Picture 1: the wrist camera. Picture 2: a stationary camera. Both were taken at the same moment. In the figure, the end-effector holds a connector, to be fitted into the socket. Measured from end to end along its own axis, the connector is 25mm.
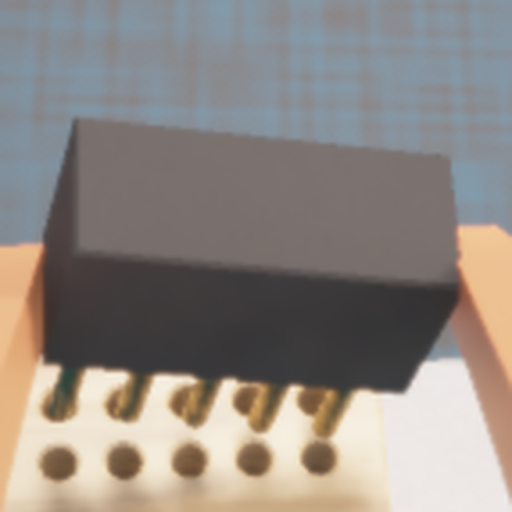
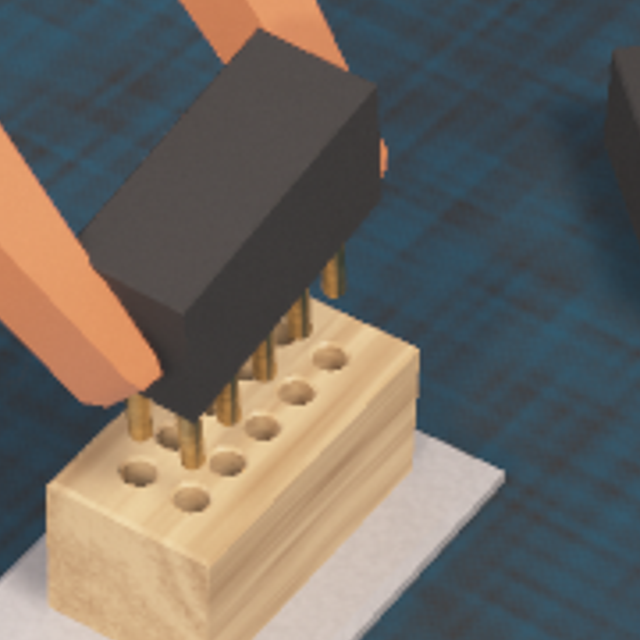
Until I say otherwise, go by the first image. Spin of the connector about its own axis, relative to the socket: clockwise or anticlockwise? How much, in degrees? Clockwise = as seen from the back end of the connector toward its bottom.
Clockwise, 1 degree
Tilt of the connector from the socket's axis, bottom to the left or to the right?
Left
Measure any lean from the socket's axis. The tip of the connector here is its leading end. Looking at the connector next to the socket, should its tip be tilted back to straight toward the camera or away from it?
Its tip should be tilted back away from the camera.
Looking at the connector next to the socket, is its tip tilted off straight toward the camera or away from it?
Its tip is tilted off toward the camera.
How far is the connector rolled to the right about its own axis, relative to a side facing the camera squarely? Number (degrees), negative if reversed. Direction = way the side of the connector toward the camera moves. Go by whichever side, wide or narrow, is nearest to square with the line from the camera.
21
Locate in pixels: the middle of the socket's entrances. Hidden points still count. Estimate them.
(187, 430)
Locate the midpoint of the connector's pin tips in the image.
(193, 388)
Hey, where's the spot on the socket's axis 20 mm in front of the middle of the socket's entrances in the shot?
(192, 302)
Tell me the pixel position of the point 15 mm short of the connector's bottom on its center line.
(236, 282)
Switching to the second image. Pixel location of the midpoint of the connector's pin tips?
(238, 359)
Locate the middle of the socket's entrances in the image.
(236, 412)
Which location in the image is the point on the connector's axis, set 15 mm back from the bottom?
(228, 246)
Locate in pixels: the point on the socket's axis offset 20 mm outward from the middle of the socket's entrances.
(241, 231)
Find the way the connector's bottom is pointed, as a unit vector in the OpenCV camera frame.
[0.11, 0.63, 0.77]
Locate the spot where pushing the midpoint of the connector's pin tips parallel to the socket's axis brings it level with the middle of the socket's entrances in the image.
(237, 416)
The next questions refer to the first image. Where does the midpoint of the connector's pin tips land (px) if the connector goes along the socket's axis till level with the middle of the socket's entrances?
(192, 426)
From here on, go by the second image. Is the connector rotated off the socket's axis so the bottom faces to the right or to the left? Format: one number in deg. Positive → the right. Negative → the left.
4
